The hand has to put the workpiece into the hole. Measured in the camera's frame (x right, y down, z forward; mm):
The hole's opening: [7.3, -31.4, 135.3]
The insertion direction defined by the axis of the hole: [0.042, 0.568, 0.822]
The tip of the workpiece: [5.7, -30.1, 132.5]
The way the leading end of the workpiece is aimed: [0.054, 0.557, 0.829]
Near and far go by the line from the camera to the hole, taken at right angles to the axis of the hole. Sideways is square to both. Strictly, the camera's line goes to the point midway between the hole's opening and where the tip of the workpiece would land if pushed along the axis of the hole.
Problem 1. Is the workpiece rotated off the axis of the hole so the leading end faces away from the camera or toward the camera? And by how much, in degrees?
1 degree away

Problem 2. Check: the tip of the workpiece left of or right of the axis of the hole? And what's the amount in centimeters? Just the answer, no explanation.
0.15 cm left

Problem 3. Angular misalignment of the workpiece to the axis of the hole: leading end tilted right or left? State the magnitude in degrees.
1 degree right

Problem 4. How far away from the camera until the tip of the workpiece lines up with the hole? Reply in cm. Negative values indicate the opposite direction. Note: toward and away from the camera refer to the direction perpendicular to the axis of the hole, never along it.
0.26
